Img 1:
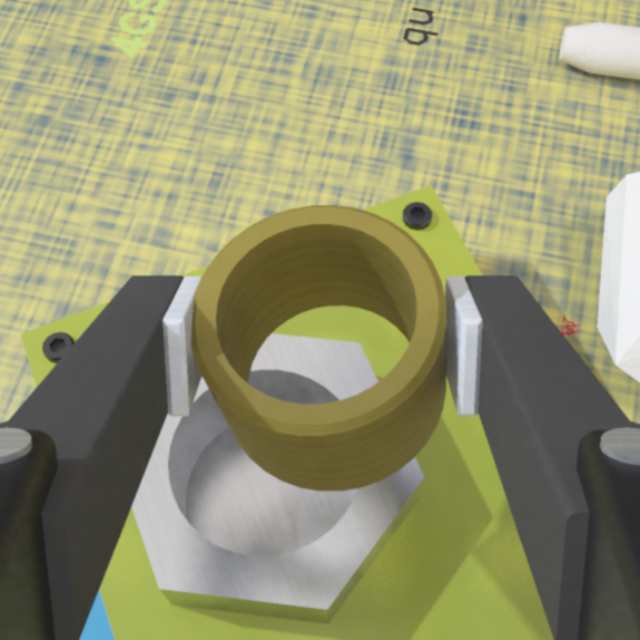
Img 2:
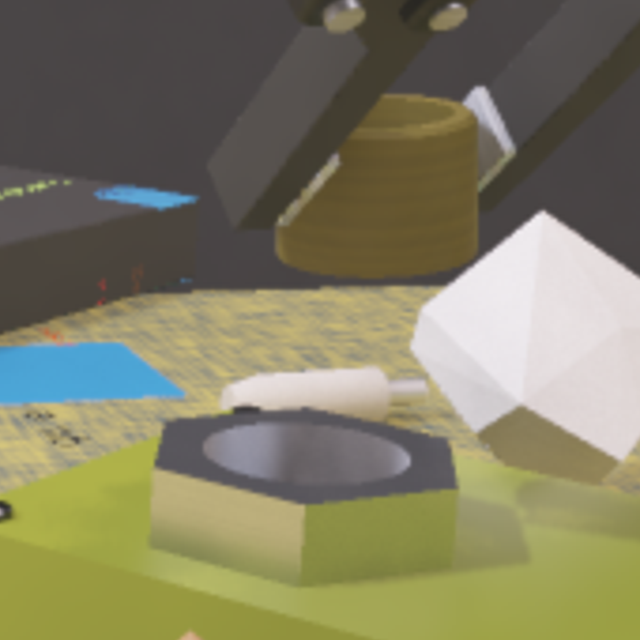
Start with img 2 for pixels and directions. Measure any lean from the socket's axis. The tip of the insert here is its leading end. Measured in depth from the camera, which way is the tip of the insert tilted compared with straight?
Away from the camera
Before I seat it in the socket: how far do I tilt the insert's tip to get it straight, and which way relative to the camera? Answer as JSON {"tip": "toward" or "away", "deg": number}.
{"tip": "toward", "deg": 3}
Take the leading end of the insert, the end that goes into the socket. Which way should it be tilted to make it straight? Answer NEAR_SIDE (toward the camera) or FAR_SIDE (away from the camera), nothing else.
NEAR_SIDE
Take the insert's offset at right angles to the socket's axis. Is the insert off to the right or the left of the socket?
It's off to the right.
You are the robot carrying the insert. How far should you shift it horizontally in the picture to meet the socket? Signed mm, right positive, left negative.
-7.8 mm
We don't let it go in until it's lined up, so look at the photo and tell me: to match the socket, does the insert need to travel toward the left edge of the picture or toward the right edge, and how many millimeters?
Toward the left edge, 7.8 mm
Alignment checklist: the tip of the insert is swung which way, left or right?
right
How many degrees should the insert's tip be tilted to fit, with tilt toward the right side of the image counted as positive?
-5°
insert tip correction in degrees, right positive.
-5
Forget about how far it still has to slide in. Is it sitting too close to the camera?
No
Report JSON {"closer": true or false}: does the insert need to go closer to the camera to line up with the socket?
{"closer": true}
